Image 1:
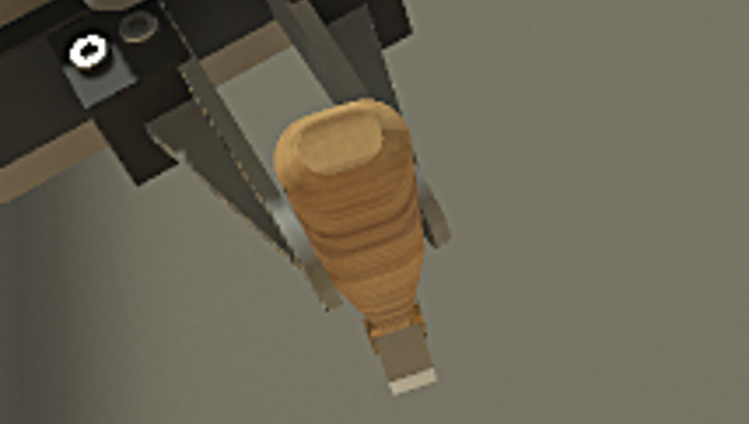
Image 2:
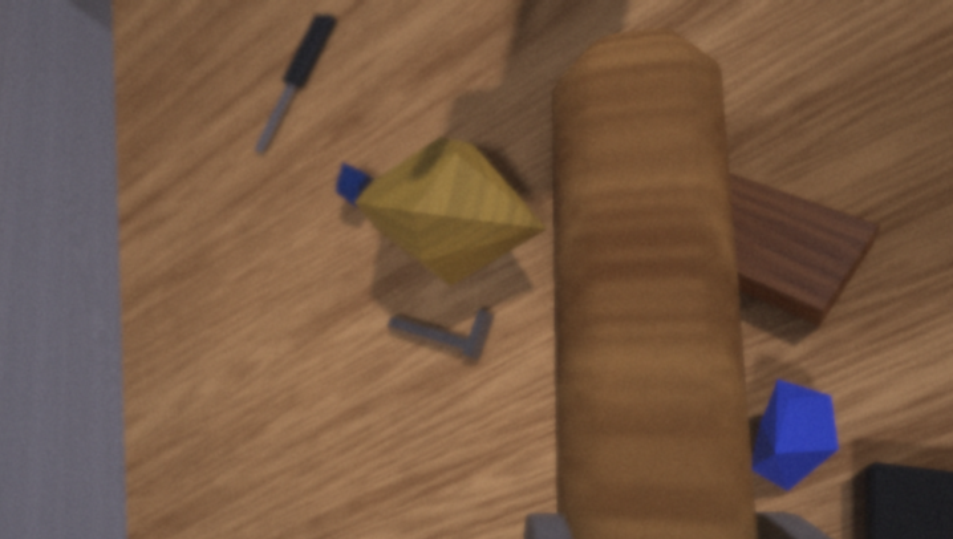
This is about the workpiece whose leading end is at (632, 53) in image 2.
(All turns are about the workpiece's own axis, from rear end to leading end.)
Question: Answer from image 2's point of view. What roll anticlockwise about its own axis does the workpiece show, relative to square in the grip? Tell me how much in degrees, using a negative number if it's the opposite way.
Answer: 13
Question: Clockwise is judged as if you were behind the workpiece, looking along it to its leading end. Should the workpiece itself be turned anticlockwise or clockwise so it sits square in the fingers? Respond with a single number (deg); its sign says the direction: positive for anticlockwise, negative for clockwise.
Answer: -13
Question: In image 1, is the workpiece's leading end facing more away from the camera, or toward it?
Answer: toward
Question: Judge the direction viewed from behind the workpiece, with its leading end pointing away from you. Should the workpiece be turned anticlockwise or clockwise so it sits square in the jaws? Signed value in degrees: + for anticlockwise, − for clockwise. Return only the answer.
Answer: -13
